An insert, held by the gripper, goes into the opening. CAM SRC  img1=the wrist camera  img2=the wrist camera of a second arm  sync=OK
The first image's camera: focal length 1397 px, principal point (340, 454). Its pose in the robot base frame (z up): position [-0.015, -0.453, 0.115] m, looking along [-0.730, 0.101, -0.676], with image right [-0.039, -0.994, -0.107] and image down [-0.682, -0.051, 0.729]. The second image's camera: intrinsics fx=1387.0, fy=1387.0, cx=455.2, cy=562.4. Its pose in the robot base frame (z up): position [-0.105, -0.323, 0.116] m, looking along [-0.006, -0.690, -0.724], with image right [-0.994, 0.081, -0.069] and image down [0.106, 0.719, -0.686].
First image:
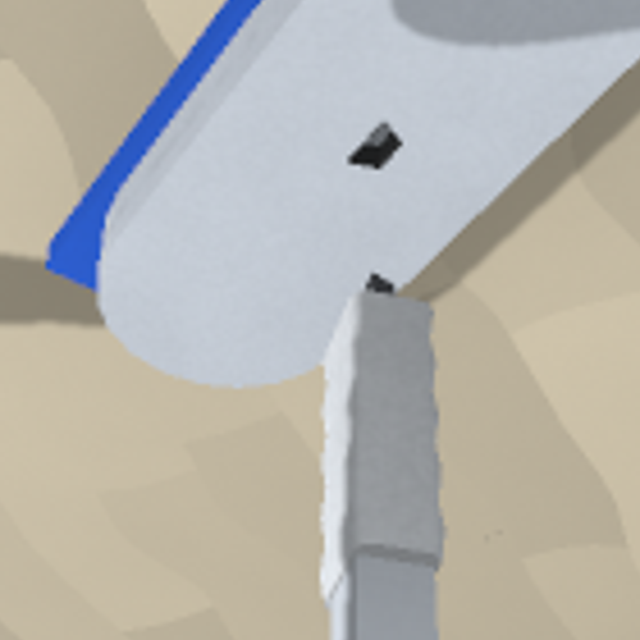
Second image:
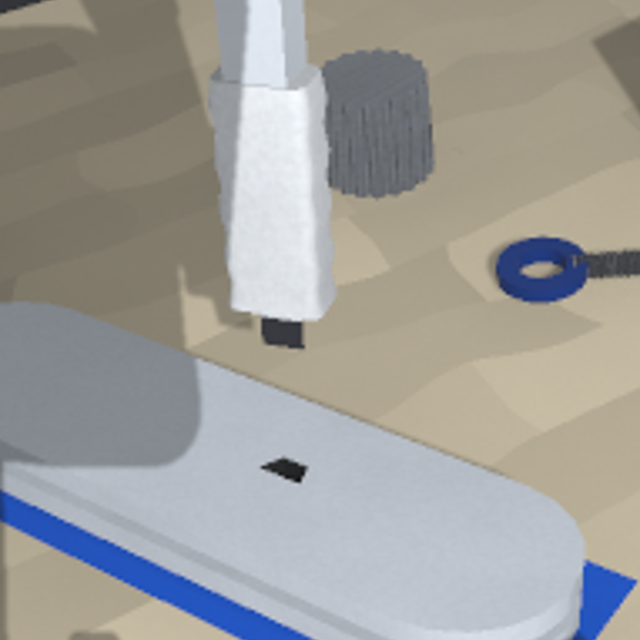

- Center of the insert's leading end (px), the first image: (376, 292)
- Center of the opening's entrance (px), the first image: (378, 149)
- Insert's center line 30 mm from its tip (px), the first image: (382, 599)
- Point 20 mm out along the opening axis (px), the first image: (382, 308)
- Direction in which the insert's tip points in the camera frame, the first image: [0.00, -0.79, 0.62]
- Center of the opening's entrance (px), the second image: (287, 468)
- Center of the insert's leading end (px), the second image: (287, 342)
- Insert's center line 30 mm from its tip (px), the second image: (264, 59)
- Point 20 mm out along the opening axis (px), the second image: (272, 314)
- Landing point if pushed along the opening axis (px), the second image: (298, 470)
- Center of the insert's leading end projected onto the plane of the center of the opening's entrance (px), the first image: (373, 160)

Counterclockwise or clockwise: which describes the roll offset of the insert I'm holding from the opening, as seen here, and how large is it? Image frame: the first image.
Counterclockwise, 19°.

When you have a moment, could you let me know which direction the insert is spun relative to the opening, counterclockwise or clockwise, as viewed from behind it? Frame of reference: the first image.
Counterclockwise

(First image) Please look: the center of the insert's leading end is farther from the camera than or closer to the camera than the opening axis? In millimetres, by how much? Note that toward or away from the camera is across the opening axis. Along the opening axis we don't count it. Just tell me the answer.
Farther, 1.3 mm

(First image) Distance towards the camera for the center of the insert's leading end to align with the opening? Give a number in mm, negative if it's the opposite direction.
1.3

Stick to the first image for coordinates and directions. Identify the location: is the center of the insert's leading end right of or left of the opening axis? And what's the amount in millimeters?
Left, 0.5 mm
